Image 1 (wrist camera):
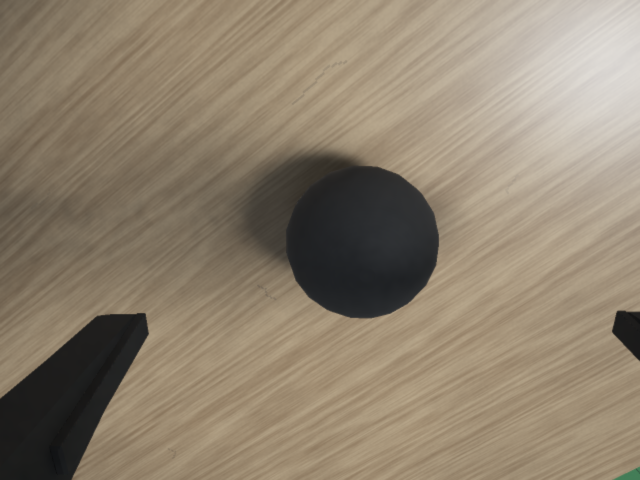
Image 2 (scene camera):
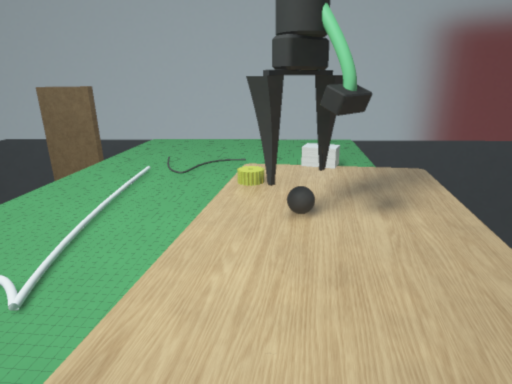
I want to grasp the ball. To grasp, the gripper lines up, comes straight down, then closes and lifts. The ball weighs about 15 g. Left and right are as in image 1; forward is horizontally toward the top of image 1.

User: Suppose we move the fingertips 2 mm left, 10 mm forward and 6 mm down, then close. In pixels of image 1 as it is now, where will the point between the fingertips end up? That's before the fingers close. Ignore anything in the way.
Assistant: (367, 257)

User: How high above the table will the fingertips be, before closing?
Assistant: 42 mm

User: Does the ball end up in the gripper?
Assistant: No

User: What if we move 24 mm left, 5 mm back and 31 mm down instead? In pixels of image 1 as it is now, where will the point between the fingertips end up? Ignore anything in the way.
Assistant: (268, 273)

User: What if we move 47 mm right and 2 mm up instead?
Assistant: (639, 328)

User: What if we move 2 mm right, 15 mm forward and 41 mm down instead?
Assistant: (375, 183)
